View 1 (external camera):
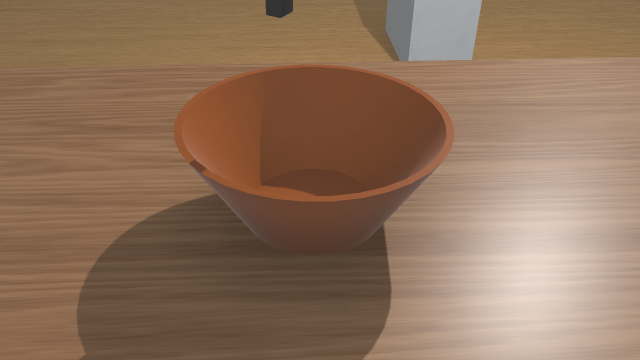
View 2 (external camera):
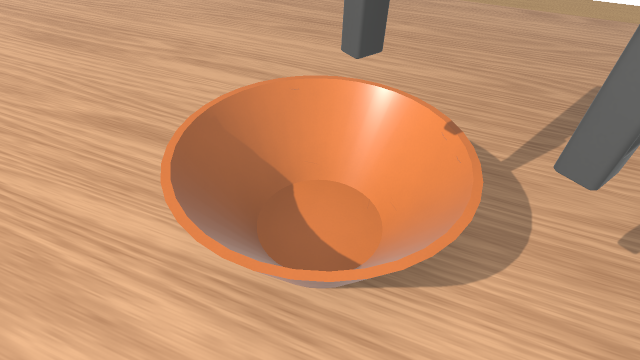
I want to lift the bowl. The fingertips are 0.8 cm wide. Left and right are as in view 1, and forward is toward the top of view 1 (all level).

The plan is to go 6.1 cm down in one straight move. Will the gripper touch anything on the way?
No
